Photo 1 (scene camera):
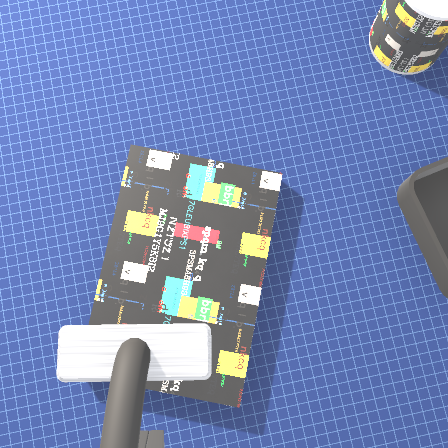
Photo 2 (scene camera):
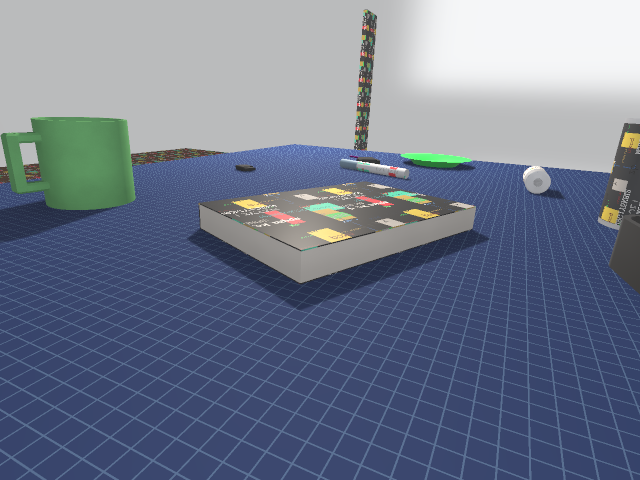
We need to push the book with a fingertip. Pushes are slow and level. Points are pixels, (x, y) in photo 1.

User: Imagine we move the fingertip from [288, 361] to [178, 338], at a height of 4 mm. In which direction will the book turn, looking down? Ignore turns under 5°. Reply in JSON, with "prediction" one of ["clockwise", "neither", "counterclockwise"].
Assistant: {"prediction": "clockwise"}
